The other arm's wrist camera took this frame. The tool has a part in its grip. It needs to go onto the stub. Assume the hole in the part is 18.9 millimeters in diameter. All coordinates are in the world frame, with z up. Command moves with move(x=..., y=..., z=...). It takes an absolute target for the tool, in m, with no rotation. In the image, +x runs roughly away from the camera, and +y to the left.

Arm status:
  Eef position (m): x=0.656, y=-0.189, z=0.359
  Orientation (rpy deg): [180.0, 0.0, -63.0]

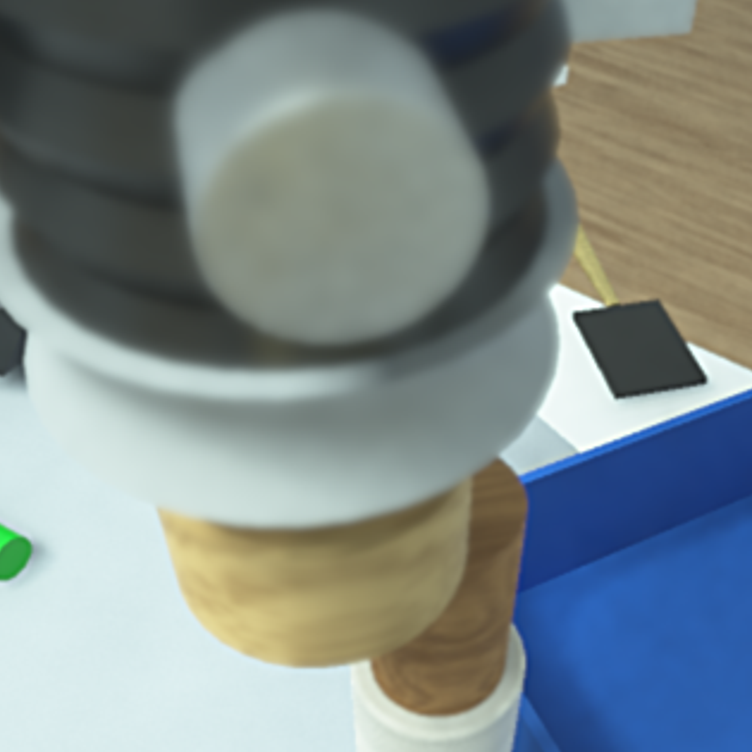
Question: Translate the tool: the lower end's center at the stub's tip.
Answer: move(x=0.662, y=-0.202, z=0.357)
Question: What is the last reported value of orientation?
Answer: [180.0, 0.0, -63.0]
